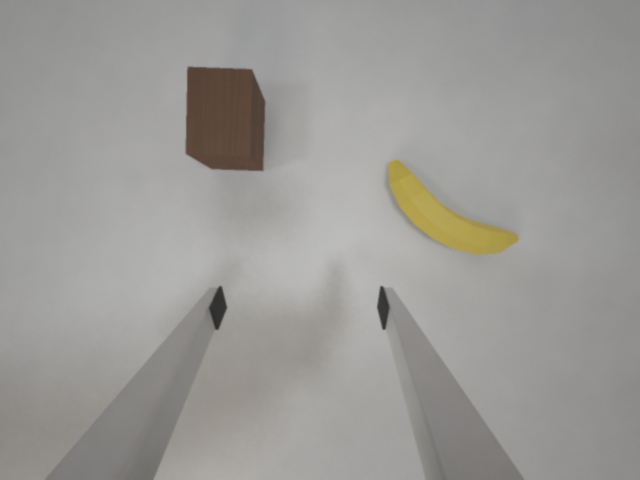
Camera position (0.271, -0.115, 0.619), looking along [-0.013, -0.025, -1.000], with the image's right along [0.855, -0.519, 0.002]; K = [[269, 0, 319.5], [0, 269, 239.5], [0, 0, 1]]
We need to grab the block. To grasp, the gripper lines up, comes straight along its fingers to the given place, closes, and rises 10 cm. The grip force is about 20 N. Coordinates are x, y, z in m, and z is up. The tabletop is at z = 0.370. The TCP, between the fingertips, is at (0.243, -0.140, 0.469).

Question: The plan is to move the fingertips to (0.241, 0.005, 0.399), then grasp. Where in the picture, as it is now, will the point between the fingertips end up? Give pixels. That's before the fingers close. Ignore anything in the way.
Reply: (210, 124)

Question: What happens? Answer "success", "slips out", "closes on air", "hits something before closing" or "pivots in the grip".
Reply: success

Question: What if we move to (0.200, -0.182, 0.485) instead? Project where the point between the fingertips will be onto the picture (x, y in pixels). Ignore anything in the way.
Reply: (269, 417)

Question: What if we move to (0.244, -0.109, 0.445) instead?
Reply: (279, 247)

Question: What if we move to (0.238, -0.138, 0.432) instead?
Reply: (296, 285)

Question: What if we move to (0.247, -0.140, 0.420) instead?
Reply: (310, 278)

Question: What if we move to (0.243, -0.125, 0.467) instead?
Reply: (288, 273)

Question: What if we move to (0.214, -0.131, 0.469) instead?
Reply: (248, 308)

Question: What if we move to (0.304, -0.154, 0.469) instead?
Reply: (406, 262)

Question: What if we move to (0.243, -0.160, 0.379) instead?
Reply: (319, 291)
